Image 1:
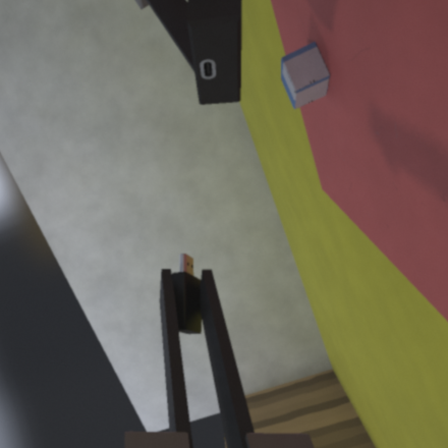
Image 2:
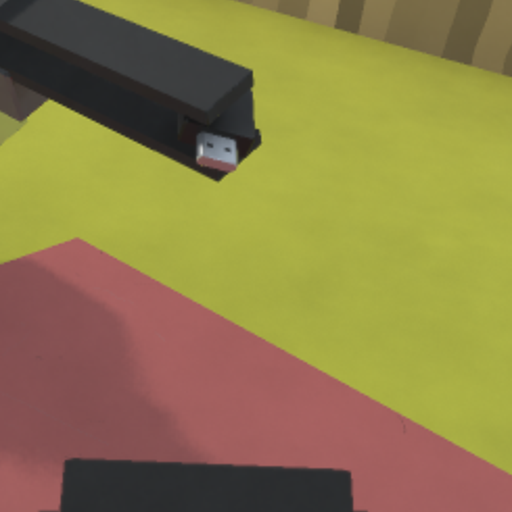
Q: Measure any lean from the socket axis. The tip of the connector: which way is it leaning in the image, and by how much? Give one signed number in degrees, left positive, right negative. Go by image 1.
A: 2°
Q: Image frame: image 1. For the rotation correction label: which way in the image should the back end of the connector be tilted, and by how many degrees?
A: Left, 2°
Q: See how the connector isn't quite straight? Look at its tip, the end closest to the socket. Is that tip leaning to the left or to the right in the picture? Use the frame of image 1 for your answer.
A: Left
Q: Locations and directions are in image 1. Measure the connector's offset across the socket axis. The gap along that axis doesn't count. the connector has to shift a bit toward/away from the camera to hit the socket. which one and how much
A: toward, 1.7 mm
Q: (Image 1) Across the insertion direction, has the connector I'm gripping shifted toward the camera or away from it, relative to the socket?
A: It has shifted away from the camera.
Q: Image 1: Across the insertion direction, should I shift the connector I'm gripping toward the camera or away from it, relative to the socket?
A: I should shift it toward the camera.
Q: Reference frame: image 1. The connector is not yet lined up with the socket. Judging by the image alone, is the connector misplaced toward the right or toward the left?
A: Toward the left
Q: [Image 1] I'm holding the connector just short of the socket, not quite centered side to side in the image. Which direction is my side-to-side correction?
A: Rightward.
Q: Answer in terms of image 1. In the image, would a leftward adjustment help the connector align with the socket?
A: No
